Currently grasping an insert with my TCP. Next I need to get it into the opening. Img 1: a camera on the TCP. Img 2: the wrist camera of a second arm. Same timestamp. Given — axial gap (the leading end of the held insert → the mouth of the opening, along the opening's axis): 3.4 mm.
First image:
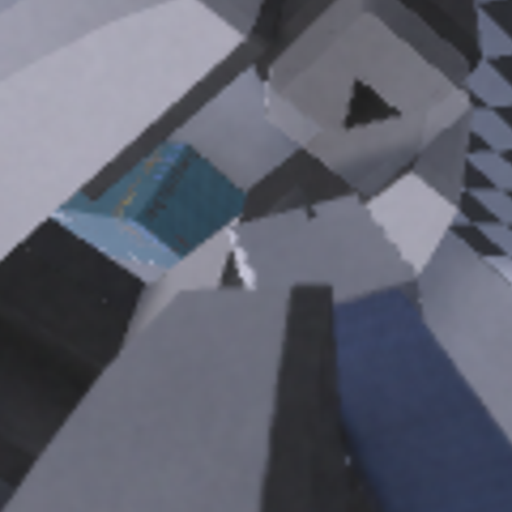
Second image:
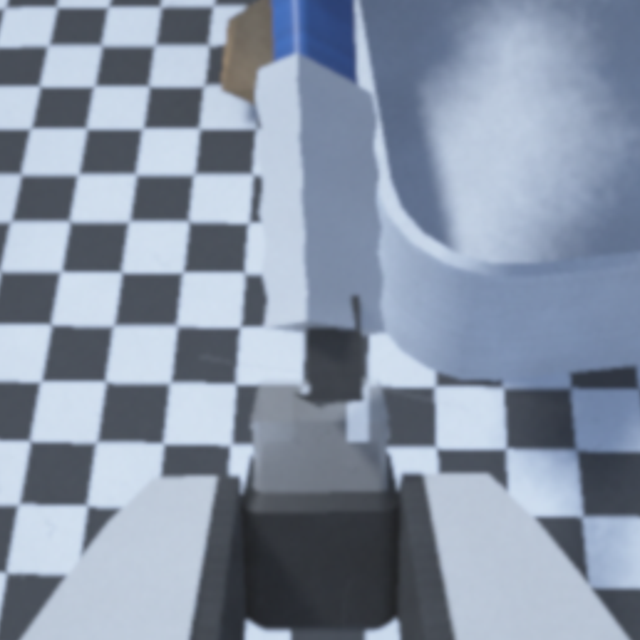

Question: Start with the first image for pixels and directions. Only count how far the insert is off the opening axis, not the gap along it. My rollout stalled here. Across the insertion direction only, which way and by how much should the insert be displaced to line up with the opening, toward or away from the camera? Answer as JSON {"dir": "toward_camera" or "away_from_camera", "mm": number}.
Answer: {"dir": "toward_camera", "mm": 10}
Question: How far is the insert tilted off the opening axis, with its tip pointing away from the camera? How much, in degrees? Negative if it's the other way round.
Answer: 18
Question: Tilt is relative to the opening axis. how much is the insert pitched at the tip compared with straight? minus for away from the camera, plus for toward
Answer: -18°
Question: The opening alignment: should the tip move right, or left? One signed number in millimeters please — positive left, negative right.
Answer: -7
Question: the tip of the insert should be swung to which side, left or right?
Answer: right
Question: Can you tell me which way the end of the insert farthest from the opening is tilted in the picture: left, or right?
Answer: Right
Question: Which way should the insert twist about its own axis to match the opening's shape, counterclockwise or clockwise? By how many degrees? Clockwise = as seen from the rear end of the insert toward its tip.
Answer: Counterclockwise, 38°
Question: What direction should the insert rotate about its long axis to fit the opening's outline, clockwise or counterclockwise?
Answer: Counterclockwise
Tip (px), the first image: (286, 214)
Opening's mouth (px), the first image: (366, 107)
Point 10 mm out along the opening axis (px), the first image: (365, 166)
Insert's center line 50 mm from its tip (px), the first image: (423, 445)
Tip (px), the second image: (330, 403)
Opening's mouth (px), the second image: (319, 398)
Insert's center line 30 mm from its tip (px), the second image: (317, 70)
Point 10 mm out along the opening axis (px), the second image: (318, 303)
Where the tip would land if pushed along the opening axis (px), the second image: (330, 437)
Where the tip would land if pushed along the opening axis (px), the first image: (288, 194)
